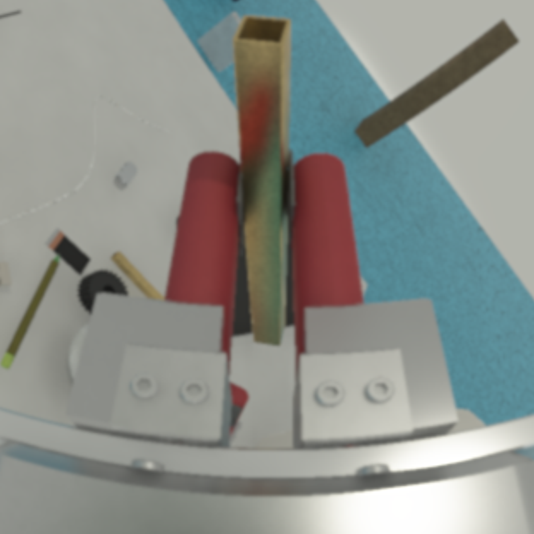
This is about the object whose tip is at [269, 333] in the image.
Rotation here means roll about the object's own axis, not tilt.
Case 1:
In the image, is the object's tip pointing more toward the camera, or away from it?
away
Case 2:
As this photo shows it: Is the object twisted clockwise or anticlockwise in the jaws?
clockwise
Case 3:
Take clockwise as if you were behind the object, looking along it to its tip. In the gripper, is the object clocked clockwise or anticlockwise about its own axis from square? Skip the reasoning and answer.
clockwise
